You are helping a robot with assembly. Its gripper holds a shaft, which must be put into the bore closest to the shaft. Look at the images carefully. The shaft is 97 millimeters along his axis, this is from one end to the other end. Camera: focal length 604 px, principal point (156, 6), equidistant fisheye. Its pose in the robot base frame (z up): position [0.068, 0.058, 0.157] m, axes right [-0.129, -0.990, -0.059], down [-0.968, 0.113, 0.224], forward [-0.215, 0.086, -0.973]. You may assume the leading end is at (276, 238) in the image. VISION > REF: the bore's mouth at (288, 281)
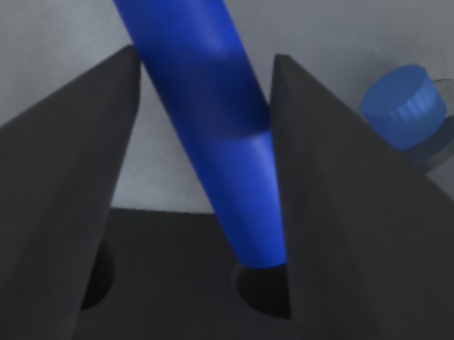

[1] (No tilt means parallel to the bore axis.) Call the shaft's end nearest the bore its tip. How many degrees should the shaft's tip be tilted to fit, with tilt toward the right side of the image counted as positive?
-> -26°
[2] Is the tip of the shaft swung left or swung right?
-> It's swung right.
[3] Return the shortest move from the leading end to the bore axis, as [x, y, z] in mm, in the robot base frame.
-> [-0.9, -5.0, -0.1]
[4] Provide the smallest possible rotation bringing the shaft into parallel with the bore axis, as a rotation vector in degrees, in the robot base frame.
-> [0, -1, -27]
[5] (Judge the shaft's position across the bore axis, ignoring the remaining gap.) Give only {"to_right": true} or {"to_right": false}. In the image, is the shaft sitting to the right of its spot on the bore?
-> {"to_right": false}
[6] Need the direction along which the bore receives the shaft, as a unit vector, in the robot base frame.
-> [-0.99, 0.17, 0.00]
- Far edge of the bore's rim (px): (292, 252)
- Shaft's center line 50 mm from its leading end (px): (196, 61)
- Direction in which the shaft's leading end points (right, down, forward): [0.41, 0.89, 0.17]
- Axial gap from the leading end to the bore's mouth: 14 mm
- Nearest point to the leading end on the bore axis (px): (296, 238)
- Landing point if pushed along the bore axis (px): (268, 281)
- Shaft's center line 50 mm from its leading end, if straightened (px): (302, 43)
